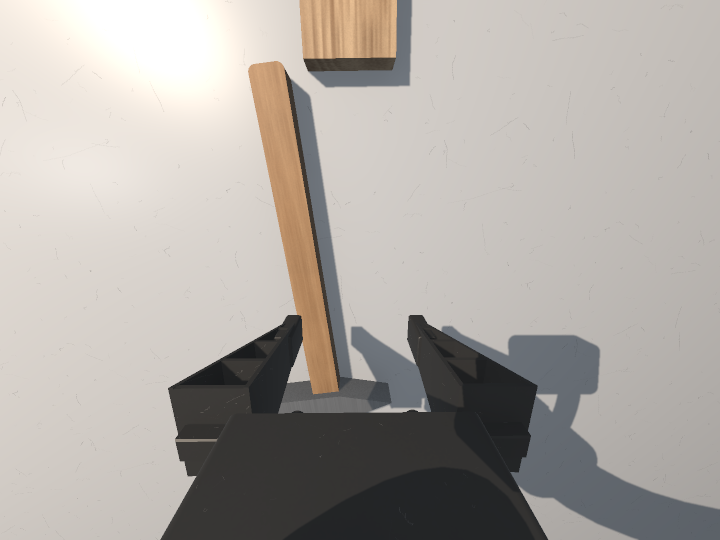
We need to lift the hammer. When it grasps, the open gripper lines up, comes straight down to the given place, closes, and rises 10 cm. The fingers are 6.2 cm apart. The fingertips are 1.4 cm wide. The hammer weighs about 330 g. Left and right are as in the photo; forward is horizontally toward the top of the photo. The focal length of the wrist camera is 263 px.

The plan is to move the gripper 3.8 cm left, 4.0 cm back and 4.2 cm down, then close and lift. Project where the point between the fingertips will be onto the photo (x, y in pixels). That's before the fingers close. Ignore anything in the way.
(306, 348)

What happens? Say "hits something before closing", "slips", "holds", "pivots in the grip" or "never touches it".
holds

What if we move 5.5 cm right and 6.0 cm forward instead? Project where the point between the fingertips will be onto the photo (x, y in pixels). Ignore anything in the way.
(458, 225)

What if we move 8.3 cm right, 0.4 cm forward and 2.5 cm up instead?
(520, 343)
